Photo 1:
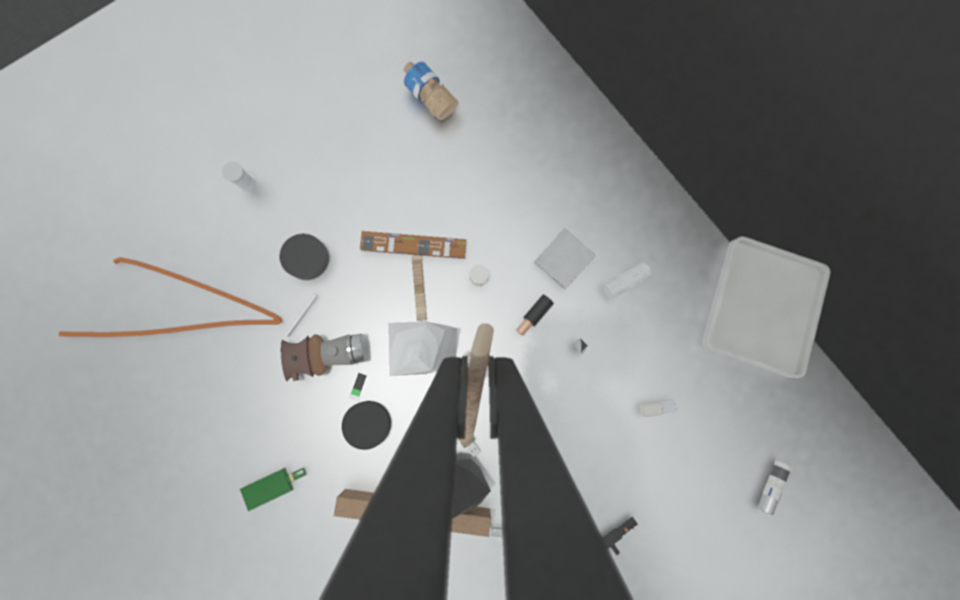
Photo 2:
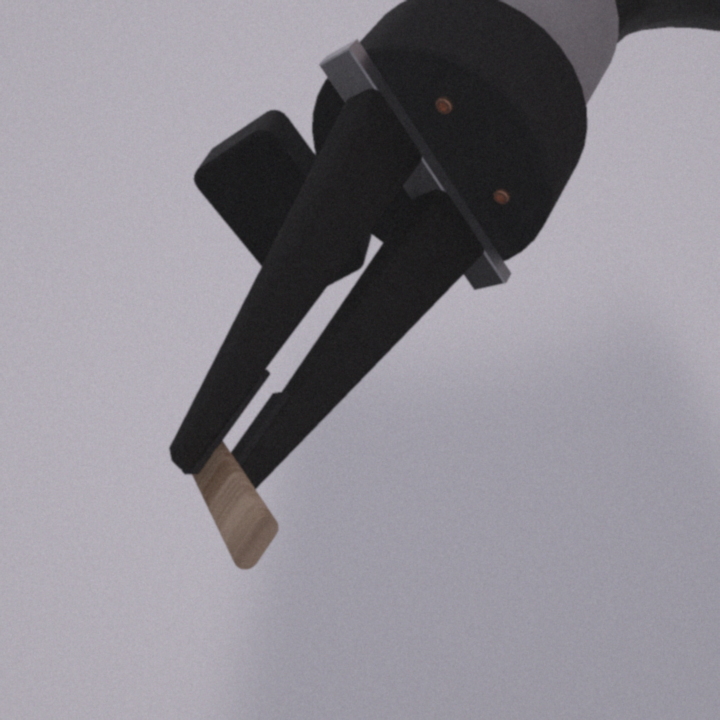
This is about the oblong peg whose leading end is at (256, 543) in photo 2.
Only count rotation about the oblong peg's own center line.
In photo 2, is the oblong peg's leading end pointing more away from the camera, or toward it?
toward

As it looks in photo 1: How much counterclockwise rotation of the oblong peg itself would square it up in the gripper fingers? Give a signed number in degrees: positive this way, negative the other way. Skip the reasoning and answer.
+14
